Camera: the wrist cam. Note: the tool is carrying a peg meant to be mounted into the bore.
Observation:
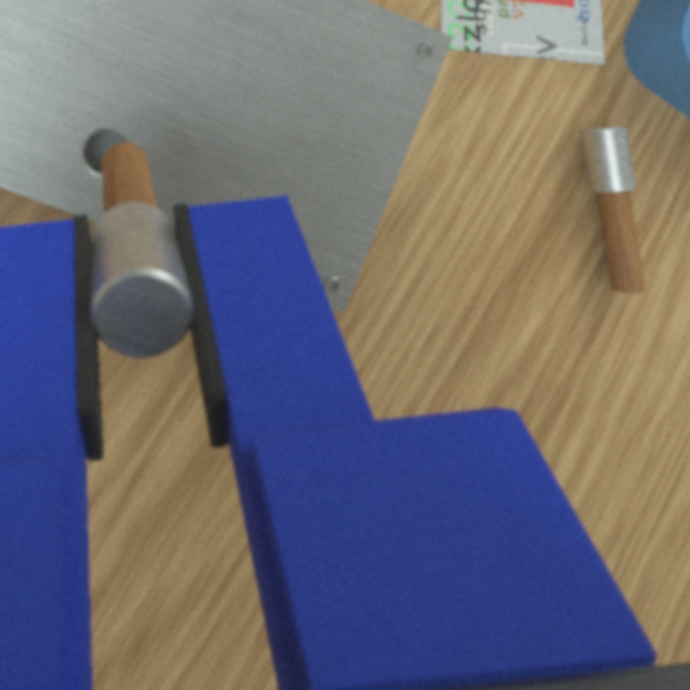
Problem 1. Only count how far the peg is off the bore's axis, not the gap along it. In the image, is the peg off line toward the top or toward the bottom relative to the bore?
Toward the top
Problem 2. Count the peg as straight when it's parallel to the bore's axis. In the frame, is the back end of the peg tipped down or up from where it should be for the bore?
down
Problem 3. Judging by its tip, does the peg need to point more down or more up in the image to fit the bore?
down
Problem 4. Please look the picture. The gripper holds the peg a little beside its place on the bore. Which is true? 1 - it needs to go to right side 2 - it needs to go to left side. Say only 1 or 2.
1
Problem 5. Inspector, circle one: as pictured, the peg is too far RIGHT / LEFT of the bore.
Left
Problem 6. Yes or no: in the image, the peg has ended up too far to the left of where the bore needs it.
Yes
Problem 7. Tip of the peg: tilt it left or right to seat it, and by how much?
Left by 5°
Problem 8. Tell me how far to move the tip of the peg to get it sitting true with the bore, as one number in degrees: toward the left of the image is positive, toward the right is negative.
5°
